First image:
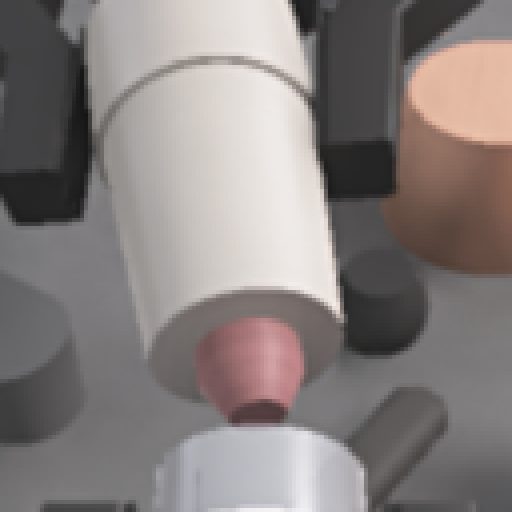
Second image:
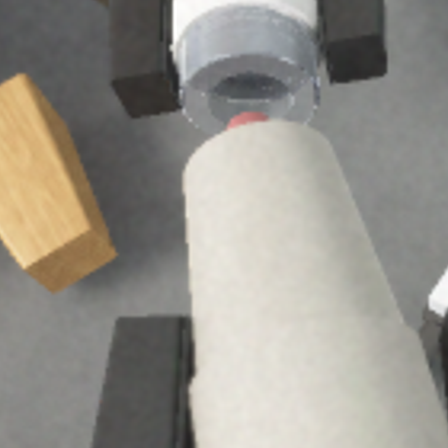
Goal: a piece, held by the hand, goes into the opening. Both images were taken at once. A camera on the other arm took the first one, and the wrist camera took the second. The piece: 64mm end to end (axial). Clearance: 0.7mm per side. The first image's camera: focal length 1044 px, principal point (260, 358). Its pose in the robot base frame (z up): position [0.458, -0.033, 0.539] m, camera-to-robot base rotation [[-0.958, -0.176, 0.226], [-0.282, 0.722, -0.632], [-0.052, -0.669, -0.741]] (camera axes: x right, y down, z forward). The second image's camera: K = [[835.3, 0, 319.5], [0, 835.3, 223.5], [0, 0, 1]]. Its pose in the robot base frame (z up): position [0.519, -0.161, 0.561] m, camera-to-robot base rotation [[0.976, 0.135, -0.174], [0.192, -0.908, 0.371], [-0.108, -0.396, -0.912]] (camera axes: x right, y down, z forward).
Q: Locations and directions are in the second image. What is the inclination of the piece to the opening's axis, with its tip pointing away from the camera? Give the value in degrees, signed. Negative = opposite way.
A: 1
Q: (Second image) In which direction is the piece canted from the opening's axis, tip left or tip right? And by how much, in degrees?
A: left, 9 degrees
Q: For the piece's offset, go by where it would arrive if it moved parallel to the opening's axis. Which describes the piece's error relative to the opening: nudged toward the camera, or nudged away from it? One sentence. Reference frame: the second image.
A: It's nudged toward the camera.
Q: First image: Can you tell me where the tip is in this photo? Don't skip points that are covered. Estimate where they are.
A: (258, 416)
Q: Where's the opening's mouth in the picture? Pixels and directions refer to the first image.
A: (259, 476)
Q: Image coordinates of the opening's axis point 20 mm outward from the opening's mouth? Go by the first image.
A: (259, 325)
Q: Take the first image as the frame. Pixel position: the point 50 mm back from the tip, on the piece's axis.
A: (203, 110)
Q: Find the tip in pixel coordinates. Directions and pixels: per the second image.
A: (249, 125)
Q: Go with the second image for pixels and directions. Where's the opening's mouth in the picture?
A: (250, 101)
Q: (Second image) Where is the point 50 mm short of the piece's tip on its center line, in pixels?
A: (320, 430)
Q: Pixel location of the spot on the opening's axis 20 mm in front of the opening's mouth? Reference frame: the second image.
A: (253, 204)
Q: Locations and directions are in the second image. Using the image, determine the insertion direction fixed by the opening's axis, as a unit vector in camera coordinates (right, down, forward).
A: [-0.07, -0.85, 0.53]
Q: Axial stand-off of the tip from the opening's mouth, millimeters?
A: 6.4 mm
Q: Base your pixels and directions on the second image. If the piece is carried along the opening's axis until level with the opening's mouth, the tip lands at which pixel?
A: (248, 94)
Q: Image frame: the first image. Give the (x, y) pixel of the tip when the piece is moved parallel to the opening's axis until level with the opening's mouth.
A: (258, 468)
